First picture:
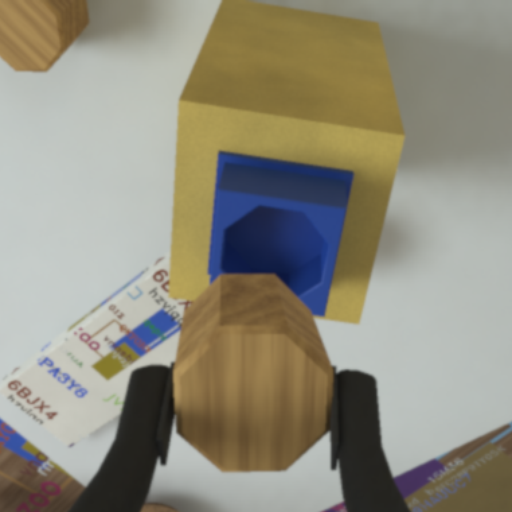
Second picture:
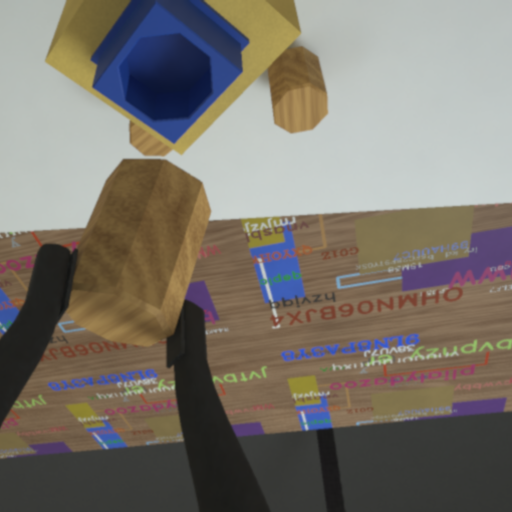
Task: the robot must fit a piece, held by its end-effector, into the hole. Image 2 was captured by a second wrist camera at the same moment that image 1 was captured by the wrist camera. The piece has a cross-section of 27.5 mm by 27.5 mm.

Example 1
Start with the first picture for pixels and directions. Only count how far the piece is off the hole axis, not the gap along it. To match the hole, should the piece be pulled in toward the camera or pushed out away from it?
Pushed out

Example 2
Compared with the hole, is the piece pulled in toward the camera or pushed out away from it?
Pulled in

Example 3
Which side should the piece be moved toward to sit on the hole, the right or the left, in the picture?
right

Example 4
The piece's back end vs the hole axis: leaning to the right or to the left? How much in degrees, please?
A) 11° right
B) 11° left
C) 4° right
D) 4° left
C

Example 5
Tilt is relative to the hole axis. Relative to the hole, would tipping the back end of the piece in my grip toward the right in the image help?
No

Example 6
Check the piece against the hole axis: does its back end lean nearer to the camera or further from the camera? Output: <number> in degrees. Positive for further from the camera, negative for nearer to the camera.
-17

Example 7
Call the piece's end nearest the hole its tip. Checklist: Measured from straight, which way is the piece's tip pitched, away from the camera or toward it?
The tip is pitched 17° away from the camera.
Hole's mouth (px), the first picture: (274, 257)
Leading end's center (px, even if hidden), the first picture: (247, 334)
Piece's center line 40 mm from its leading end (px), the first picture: (254, 404)
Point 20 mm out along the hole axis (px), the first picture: (270, 295)
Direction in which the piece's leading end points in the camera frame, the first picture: [-0.07, -0.39, 0.92]
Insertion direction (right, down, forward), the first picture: [0.04, -0.64, 0.77]
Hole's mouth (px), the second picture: (165, 80)
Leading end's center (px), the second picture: (159, 192)
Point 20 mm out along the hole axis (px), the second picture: (162, 116)
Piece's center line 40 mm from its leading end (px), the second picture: (112, 319)
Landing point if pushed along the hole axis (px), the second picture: (167, 99)
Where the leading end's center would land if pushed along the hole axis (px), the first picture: (260, 238)

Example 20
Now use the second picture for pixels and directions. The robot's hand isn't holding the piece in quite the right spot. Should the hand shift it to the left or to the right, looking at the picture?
It should shift it to the left.
